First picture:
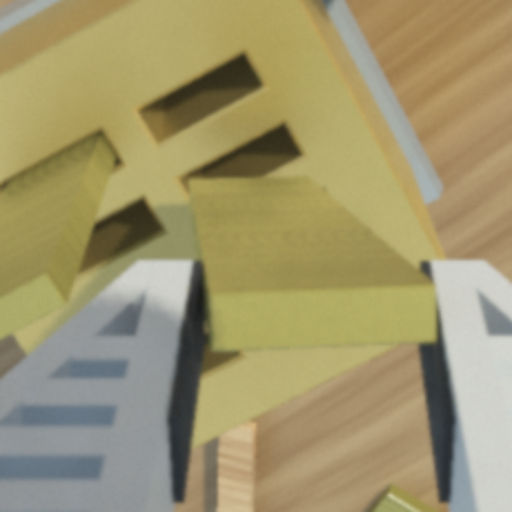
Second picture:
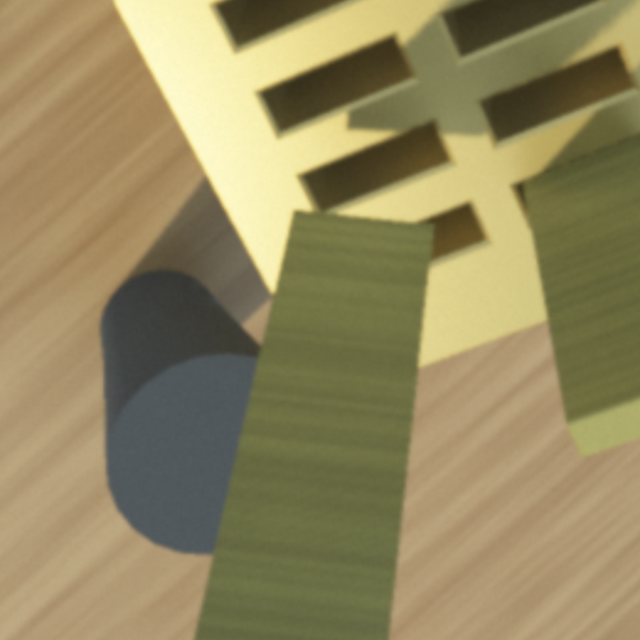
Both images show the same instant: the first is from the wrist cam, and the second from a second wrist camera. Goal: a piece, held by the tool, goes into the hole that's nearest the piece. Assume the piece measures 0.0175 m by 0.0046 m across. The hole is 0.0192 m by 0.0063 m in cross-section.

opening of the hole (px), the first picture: (240, 168)
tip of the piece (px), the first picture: (248, 193)
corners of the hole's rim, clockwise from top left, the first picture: (178, 180), (284, 123), (303, 156), (198, 212)
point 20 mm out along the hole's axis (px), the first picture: (239, 210)
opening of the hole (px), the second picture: (375, 169)
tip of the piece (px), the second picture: (362, 229)
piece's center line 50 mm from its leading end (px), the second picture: (309, 543)
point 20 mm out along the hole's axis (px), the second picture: (373, 236)
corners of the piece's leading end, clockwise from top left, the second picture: (293, 207), (434, 223), (431, 251), (292, 236)
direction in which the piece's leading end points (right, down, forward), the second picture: [0.10, -0.65, 0.75]
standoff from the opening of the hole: 16 mm
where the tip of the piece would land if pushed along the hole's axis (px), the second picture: (365, 177)
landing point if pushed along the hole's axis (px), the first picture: (249, 161)

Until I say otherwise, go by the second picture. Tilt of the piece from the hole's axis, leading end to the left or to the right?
right

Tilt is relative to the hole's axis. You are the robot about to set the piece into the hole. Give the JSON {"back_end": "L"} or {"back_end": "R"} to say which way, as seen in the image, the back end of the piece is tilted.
{"back_end": "L"}

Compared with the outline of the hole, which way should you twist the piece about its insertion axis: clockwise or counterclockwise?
Twist it counterclockwise.

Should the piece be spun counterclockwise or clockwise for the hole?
Counterclockwise

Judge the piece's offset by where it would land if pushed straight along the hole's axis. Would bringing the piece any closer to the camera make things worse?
No

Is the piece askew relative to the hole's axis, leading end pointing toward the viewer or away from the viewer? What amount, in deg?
toward, 12°

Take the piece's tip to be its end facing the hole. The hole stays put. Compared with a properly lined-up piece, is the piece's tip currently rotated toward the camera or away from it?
The tip is rotated 12° toward the camera.

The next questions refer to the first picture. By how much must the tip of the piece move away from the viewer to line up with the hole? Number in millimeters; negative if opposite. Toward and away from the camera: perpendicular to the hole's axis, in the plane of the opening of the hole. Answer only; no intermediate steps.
1

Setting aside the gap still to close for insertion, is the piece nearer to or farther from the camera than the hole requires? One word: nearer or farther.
nearer
